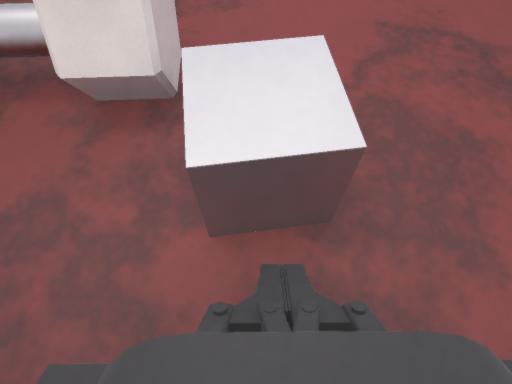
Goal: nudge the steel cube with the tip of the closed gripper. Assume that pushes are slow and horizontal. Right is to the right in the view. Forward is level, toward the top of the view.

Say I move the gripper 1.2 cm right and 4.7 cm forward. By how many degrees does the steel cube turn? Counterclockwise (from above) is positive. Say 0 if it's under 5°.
24

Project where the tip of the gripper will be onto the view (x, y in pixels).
(302, 175)

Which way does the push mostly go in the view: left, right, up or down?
up
